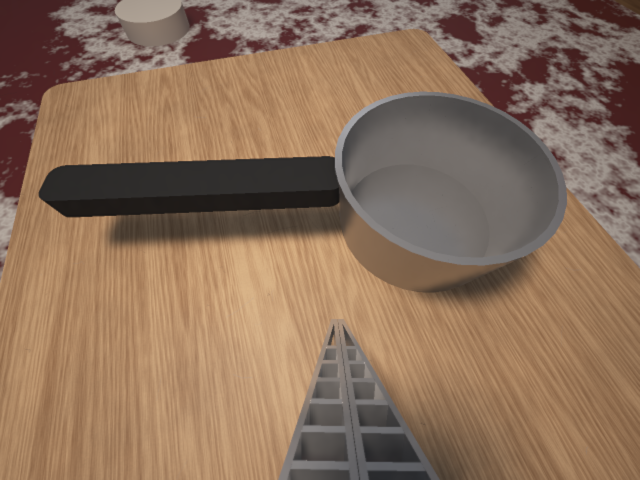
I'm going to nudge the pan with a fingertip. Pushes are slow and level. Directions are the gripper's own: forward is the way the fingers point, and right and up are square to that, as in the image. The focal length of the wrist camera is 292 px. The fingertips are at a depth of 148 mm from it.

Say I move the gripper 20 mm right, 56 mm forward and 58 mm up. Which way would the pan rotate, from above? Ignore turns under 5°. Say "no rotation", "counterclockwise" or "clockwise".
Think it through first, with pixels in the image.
The push goes from (337, 322) to (367, 196).
In the image, it goes mostly up.
The center of mass is at (404, 201). Projected to the push's height, it's at (399, 213).
The push's line passes left of the center of mass.
Pushing up, left of the center of mass, turns it clockwise.
Answer: clockwise

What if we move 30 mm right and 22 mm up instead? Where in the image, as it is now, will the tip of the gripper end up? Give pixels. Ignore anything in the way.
(400, 284)

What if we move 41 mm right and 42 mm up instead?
(428, 245)
